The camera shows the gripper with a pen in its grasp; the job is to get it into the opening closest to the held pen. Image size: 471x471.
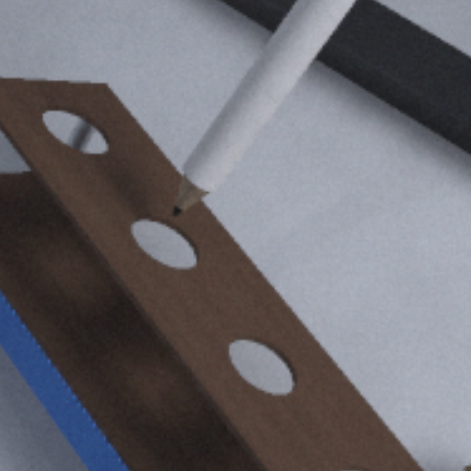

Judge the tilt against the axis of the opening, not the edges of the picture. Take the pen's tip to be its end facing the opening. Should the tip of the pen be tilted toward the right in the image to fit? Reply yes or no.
yes

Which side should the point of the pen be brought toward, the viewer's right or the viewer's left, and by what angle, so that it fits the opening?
The viewer's right, 3°

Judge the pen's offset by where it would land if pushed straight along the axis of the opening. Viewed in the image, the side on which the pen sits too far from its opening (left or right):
Left

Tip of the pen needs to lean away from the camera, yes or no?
Yes

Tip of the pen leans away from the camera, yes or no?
No
